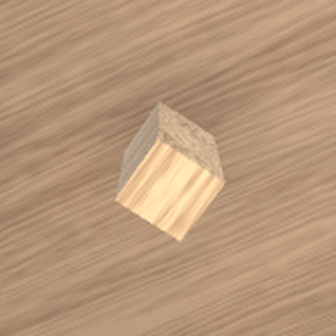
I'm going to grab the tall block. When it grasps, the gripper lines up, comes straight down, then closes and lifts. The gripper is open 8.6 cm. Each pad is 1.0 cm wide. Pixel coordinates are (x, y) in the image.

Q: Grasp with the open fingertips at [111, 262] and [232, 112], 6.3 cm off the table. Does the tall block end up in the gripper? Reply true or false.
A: true
